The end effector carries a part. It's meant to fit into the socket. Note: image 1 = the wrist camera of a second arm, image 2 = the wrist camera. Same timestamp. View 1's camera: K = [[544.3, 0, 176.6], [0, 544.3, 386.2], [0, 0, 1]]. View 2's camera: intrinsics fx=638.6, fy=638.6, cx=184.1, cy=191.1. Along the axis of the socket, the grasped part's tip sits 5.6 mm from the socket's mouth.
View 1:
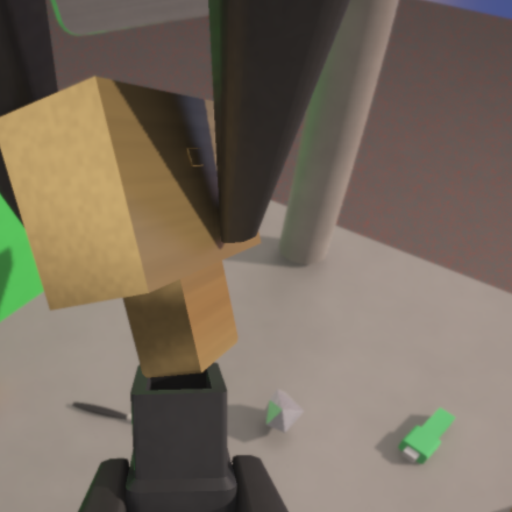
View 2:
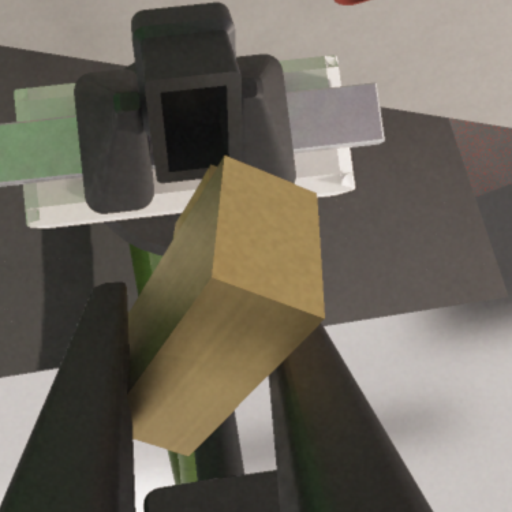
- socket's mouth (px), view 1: [178, 376]
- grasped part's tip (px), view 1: [193, 359]
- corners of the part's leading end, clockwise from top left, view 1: [146, 377], [187, 348], [236, 342], [201, 372]
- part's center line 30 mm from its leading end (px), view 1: [144, 148]
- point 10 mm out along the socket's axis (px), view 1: [176, 319]
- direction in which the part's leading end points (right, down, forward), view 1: [0.23, 0.93, 0.28]
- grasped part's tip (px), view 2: [217, 202]
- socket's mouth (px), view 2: [196, 130]
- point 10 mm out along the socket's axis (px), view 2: [203, 167]
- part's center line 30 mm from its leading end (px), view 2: [201, 351]
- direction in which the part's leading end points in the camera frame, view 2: [0.11, -0.66, 0.74]
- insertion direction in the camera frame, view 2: [-0.09, -0.64, 0.76]
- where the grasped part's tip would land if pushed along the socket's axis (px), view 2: [213, 181]
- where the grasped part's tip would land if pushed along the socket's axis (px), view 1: [194, 395]

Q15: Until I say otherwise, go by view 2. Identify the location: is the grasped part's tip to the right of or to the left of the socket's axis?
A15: right

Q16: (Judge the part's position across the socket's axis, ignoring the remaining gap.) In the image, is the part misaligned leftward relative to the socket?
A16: No

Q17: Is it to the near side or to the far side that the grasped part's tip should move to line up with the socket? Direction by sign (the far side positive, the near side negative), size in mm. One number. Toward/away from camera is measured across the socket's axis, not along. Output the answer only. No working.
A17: -11.5

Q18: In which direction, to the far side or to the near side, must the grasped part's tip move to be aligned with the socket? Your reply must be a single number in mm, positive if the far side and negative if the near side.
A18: -11.5

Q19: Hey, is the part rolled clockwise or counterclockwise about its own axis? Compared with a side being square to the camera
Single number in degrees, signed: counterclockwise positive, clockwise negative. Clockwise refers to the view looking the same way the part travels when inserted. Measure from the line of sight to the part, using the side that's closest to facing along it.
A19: -20

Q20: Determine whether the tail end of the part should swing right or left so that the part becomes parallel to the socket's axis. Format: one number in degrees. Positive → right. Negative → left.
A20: 12

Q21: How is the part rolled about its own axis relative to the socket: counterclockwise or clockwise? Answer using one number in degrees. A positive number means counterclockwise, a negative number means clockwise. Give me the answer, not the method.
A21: -27

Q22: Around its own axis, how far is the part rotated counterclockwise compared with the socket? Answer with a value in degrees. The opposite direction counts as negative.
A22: -27

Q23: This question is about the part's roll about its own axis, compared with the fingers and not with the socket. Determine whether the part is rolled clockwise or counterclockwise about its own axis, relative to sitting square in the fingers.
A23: clockwise

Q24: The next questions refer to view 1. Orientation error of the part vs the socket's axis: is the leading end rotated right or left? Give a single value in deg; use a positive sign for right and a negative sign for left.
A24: 12

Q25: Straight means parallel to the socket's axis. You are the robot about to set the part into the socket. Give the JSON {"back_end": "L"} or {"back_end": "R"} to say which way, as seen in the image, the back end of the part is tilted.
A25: {"back_end": "L"}
